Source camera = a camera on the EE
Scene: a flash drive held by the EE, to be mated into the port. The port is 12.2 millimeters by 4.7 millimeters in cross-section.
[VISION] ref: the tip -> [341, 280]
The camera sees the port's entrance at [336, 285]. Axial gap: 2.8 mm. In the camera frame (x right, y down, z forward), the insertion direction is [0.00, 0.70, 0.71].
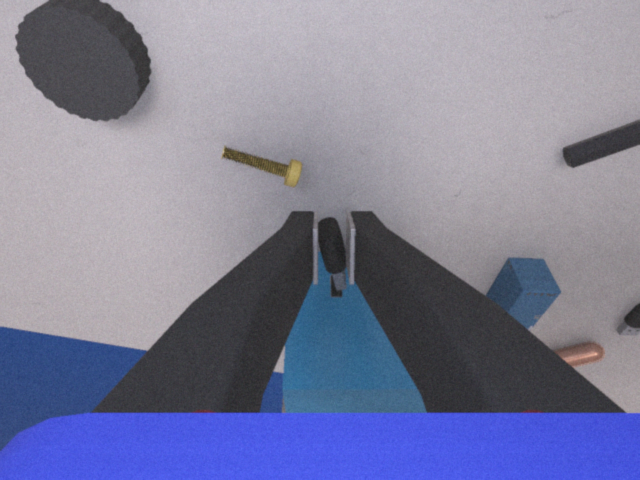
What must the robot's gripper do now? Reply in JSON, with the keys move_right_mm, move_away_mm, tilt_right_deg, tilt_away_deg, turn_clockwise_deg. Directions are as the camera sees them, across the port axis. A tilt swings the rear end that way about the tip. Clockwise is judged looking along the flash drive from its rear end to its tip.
{"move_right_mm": -2.0, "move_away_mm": -1.2, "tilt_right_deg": 13, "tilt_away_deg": -3, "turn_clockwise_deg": 0}
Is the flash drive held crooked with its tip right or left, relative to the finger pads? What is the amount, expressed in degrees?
12° right
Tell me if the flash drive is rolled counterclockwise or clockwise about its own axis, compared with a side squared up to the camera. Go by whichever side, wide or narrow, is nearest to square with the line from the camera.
Clockwise
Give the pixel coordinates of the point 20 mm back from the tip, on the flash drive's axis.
[332, 247]
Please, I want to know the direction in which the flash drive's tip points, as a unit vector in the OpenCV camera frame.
[0.21, 0.74, 0.64]
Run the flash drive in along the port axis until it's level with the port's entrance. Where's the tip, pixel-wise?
[340, 284]
